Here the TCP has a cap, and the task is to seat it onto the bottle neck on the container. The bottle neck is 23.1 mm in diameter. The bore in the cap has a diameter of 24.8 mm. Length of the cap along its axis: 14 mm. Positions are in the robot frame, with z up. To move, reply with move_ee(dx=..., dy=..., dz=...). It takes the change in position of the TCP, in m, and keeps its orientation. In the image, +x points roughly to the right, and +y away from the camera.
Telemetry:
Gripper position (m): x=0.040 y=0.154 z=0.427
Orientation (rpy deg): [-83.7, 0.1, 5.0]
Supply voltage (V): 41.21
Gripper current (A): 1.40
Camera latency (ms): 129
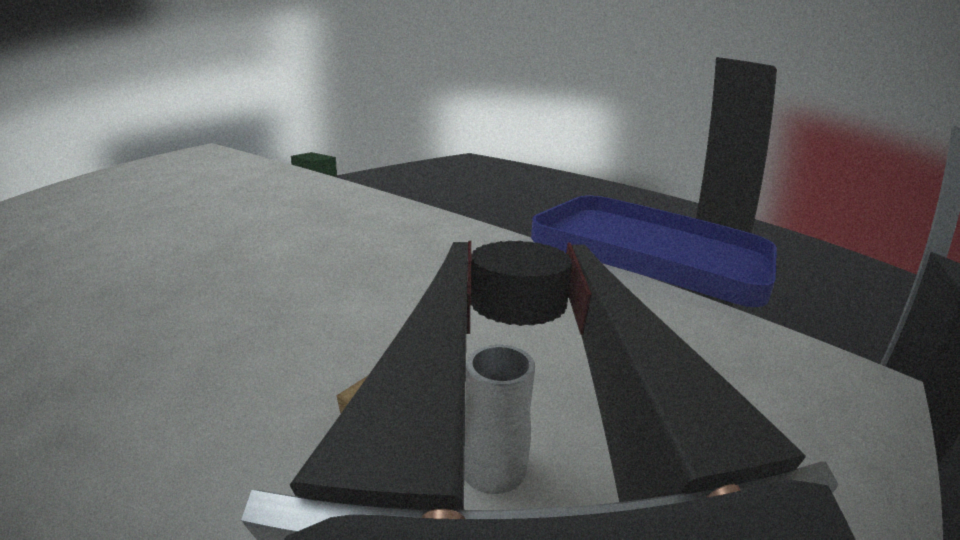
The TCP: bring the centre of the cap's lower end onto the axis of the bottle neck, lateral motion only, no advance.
move_ee(dx=-0.004, dy=0.005, dz=0.000)
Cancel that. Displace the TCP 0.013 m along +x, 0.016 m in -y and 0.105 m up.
move_ee(dx=0.013, dy=-0.016, dz=0.105)
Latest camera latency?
129 ms
